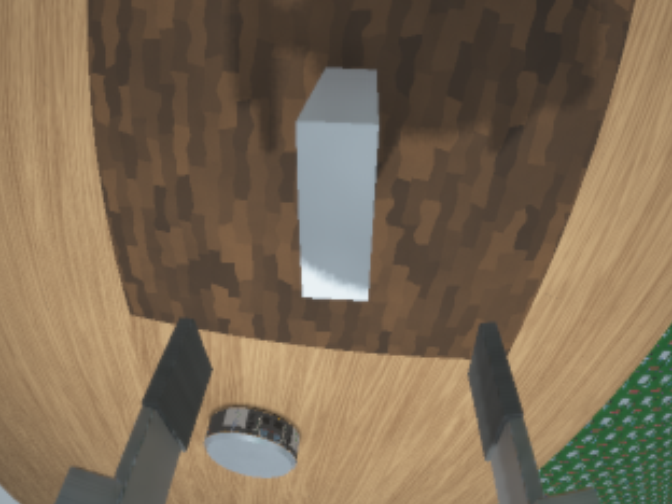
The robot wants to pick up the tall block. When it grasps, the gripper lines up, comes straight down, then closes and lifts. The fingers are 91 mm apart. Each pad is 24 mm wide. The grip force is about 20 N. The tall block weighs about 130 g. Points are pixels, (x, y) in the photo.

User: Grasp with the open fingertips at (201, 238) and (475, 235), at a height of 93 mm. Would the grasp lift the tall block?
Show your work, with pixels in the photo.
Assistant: Way in: clear.
Between the pads: nothing. They close 7 mm short of it.
Answer: No
